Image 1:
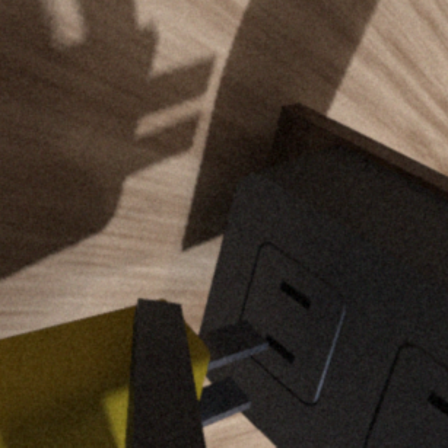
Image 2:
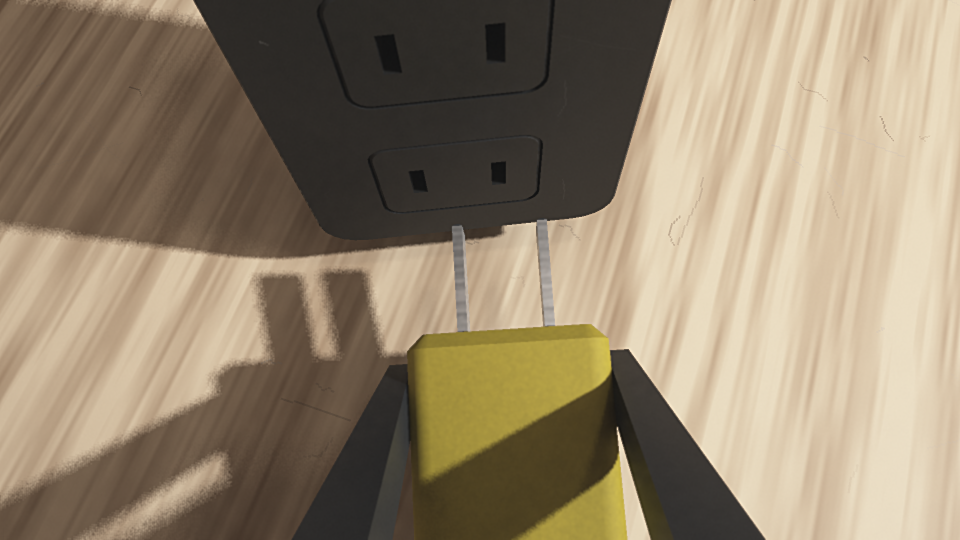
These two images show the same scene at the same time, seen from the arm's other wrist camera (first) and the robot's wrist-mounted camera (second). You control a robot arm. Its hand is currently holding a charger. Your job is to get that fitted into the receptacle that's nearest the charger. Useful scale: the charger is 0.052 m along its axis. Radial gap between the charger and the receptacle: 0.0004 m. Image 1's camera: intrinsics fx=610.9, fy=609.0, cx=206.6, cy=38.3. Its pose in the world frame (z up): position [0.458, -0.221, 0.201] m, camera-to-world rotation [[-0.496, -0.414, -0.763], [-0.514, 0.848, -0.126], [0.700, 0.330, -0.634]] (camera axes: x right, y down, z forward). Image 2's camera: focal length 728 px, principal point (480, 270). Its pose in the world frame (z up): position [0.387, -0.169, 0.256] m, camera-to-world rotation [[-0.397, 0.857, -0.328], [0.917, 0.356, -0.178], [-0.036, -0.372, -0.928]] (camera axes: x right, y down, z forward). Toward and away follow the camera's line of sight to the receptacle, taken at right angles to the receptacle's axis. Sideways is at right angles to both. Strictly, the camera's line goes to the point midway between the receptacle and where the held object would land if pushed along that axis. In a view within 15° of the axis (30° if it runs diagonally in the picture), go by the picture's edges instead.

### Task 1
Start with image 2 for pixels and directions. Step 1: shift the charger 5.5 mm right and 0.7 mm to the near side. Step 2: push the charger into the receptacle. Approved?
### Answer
Not yet. That move goes the wrong way. Swing the charger's tail end 3° right and 10° to the near side, pivoting on its leading end. Shift the charger 5.5 mm left and 0.7 mm to the near side. Then push it straight in.
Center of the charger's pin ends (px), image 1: (249, 362)
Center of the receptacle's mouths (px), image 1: (287, 322)
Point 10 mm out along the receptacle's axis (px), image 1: (254, 343)
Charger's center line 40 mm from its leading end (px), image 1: (43, 438)
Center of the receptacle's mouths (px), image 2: (458, 177)
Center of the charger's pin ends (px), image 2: (499, 225)
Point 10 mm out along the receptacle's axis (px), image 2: (464, 235)
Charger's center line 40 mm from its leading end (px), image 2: (517, 496)
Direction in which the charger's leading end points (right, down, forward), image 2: [-0.06, -0.98, 0.20]
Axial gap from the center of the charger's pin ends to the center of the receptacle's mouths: 8.8 mm
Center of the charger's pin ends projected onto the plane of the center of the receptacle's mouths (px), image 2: (493, 176)
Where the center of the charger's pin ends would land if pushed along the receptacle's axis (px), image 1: (277, 343)
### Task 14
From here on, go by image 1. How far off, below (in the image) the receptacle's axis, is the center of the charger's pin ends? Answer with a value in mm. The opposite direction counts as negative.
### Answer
2.2
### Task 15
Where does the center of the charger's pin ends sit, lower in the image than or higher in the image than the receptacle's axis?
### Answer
Lower
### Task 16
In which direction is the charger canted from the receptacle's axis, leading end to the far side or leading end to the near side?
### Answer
Near side
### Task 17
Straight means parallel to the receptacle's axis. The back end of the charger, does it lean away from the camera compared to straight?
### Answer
Yes
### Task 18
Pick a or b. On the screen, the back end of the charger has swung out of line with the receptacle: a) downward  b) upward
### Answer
b
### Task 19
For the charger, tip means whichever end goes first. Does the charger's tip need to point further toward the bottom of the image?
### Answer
No
